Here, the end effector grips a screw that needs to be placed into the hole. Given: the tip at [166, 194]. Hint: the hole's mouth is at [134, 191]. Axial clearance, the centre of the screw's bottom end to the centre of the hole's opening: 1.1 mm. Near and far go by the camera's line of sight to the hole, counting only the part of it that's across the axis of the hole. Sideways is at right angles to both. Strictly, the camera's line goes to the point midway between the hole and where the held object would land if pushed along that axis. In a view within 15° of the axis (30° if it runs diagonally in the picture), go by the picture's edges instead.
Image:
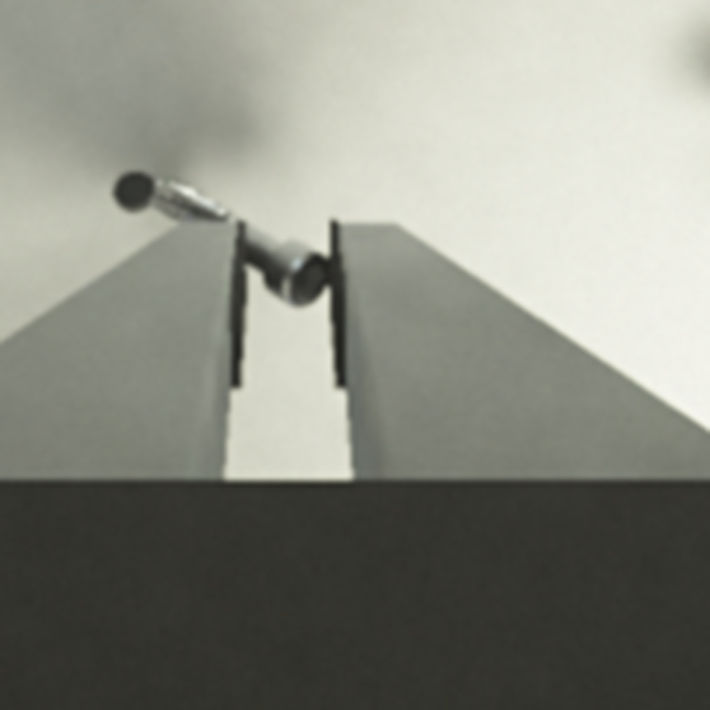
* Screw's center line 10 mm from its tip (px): [241, 240]
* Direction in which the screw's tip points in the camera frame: [-0.62, -0.29, 0.73]
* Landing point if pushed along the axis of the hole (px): [163, 190]
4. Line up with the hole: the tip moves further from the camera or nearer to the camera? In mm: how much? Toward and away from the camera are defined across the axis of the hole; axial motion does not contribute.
1.0 mm nearer
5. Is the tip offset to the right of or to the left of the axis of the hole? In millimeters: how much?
2.2 mm right
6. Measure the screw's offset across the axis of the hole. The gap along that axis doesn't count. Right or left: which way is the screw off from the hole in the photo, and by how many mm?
Right, 2.2 mm
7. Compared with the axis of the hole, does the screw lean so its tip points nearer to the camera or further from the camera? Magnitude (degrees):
17° nearer
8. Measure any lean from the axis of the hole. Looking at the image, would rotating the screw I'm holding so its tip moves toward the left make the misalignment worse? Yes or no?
Yes
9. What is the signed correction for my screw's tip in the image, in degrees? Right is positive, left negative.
20°
